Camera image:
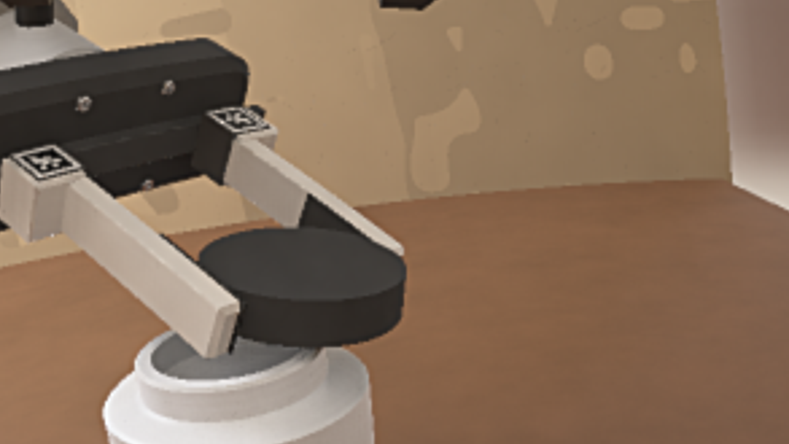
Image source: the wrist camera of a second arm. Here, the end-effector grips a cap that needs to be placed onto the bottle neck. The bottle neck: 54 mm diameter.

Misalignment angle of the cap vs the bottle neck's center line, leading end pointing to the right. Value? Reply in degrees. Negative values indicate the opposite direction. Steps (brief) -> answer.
Leading end at (300, 304)
10 mm back along its center line: (301, 272)
If it were straight, that would be at (296, 272)
The difference has a component of 5.4 px to the right
At about 3.52 px/mm, that's 5.4 / 3.52 = 1.5 mm
Its back end leans asin(1.5 / 10) = 9° that way, so its leading end points to the left
Answer: -9
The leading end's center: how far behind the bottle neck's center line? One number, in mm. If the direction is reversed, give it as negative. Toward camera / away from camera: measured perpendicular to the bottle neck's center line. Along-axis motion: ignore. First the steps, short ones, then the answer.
Leading end at (300, 304), bottle neck at (228, 346)
Gap along the axis ≈ 4.9 mm
Pushed straight on, it lands at (302, 320)
Its miss has a component of 16.1 px away from the viewer
Scale that way ≈ 1.31 px/mm
Offset = 16.1 / 1.31 = 12.3 mm
Answer: 12.3
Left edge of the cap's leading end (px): (197, 304)
